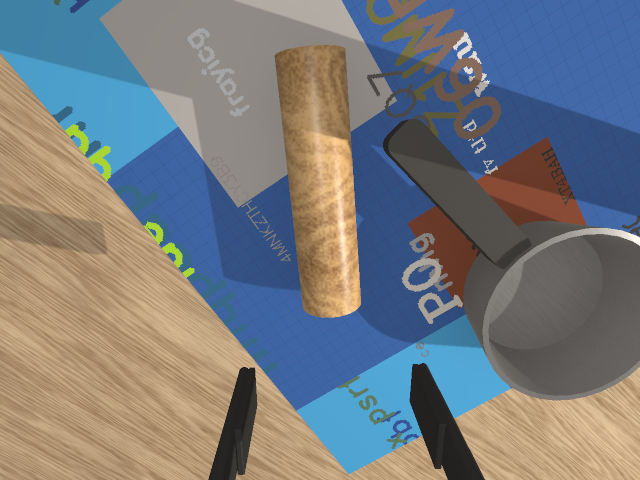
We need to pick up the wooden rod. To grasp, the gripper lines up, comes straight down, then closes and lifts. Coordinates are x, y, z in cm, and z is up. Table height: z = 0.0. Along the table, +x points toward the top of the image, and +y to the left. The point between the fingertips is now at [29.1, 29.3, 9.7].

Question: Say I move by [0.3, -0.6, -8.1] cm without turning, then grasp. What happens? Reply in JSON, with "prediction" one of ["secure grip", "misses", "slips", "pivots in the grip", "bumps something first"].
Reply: {"prediction": "secure grip"}
